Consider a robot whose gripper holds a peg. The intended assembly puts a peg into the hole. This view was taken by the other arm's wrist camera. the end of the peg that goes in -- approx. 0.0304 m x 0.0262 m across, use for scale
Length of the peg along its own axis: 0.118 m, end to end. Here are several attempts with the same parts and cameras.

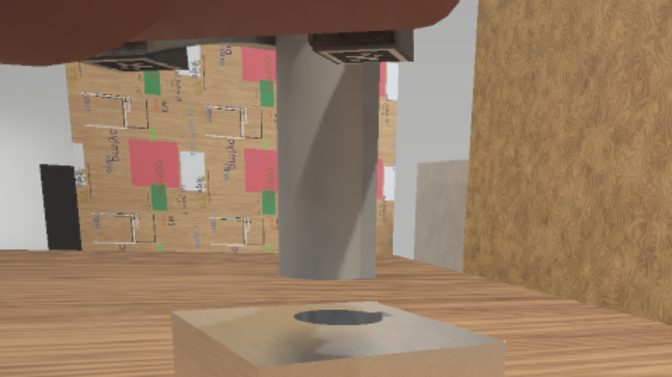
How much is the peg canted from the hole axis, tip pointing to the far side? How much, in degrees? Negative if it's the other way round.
0
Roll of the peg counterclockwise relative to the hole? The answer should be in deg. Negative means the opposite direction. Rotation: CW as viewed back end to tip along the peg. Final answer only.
-27
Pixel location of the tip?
(320, 275)
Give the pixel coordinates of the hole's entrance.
(338, 317)
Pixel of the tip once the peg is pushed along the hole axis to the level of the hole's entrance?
(320, 310)

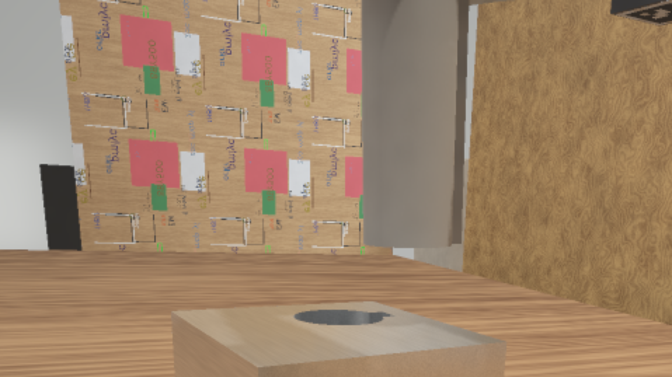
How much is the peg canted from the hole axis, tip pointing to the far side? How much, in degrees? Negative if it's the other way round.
1
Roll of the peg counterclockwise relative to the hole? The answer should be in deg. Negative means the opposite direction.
0
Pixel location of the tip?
(407, 244)
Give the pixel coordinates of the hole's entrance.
(338, 317)
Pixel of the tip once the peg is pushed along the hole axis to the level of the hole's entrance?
(404, 322)
